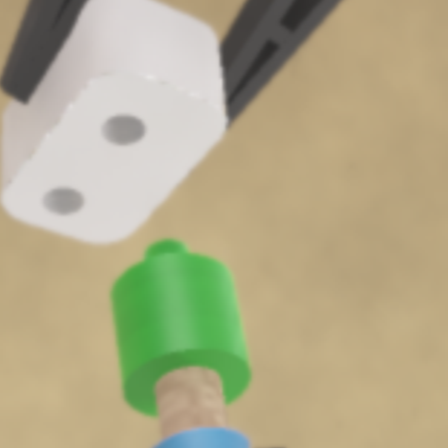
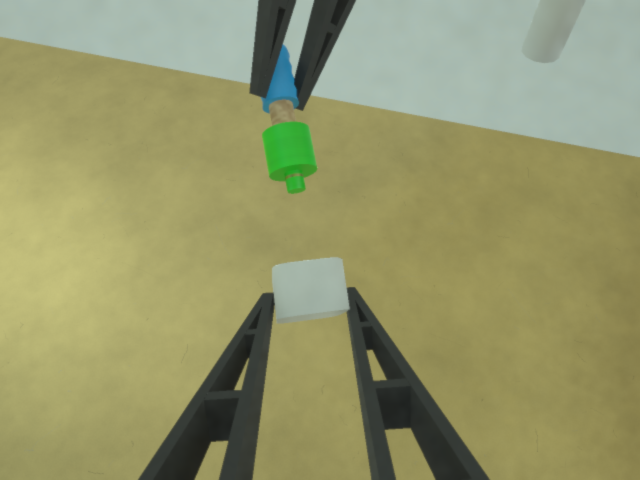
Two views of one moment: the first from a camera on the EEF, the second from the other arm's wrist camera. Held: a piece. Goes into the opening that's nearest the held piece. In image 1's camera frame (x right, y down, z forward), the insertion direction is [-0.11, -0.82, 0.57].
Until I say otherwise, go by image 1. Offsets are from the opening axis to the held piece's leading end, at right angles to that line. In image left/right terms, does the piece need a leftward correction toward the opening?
Yes

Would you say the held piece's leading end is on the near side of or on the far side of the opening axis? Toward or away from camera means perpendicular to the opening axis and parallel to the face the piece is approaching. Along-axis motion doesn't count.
near side

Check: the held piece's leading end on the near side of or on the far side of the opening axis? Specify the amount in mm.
2.6 mm to the near side

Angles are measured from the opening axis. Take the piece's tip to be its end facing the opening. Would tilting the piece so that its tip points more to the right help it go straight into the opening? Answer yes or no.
yes

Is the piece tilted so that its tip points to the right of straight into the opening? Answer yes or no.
no

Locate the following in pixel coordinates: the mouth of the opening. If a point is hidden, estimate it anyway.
(123, 130)

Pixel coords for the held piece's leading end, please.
(165, 252)

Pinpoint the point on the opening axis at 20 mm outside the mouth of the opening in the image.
(129, 241)

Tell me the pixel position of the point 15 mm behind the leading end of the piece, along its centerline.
(181, 347)

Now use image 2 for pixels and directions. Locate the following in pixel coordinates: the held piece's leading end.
(296, 190)

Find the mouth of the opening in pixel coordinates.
(312, 265)

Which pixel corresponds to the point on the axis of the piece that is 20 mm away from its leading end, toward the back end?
(286, 133)

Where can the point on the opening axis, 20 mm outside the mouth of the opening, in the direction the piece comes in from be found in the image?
(304, 206)

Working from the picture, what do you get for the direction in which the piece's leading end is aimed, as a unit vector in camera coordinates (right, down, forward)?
[0.19, 0.97, -0.17]

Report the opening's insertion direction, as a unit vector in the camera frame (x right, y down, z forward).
[0.14, 0.97, -0.22]

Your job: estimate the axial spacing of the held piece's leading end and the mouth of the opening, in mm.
24.2

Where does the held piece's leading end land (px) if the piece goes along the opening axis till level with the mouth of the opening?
(306, 263)

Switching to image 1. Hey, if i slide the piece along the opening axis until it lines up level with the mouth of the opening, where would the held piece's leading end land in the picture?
(155, 116)

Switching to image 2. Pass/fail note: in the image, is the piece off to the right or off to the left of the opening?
Off to the left

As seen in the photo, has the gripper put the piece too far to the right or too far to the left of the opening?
It has put it too far to the left.

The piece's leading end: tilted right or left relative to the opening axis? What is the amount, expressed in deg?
3° right
